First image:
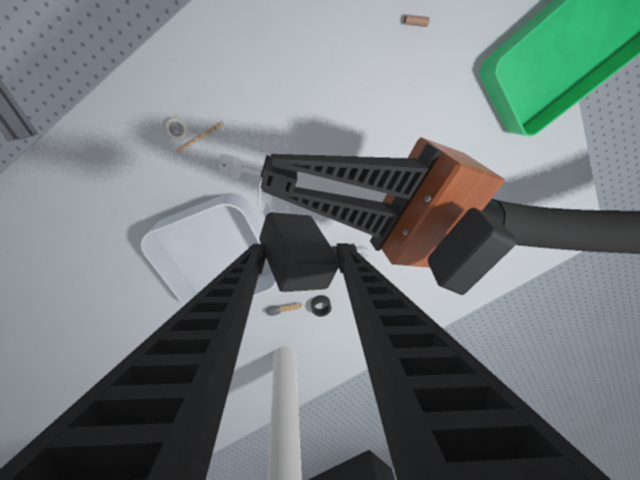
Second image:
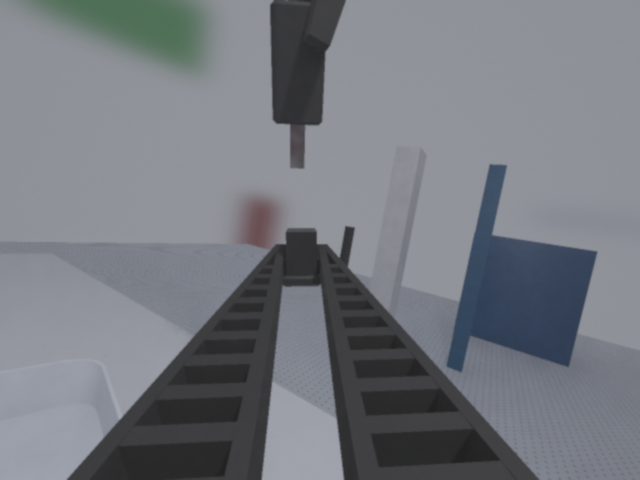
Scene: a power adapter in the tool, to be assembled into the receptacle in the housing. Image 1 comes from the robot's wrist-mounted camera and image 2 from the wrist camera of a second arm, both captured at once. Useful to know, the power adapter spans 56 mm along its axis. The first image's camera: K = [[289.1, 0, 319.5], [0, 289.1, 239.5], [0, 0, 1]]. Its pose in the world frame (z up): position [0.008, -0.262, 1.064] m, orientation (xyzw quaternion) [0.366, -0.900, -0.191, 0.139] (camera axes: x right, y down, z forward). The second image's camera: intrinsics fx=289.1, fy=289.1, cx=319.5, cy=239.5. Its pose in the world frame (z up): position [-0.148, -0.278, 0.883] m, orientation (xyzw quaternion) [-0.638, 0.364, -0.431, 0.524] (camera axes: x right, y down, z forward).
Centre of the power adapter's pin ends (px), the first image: [275, 208]
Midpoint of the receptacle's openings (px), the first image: [278, 184]
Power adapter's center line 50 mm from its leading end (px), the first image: [306, 268]
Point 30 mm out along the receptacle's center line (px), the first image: [276, 207]
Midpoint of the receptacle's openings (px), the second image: [301, 229]
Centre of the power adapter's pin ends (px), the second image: [297, 165]
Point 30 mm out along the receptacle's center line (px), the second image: [301, 163]
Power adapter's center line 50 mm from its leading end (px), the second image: [298, 31]
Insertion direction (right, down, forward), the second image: [0.00, 0.99, 0.13]
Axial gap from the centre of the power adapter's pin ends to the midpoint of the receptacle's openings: 29.3 mm
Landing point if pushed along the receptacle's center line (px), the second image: [297, 229]
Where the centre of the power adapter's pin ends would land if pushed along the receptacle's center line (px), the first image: [277, 186]

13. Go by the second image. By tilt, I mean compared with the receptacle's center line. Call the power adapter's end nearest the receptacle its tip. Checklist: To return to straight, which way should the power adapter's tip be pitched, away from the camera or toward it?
The tip should be pitched 19.2° toward the camera.

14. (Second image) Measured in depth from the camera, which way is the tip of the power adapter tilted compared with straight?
Away from the camera

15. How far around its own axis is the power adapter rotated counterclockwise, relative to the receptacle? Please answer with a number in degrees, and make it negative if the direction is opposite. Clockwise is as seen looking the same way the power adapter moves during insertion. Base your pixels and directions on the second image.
0.7

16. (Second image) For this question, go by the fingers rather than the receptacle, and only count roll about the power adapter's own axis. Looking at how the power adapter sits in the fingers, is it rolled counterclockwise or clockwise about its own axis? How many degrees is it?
Clockwise, 19.4°

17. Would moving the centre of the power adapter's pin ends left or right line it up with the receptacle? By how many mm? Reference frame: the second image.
Right, 1.8 mm

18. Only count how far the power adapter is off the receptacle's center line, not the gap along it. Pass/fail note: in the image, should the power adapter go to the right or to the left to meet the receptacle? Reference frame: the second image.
To the right

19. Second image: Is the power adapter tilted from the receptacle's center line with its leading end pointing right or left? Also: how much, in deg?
Left, 1.2°

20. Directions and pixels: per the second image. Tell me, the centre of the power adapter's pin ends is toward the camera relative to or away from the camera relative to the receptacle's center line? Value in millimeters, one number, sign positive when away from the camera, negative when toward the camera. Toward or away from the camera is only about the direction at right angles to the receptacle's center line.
0.2
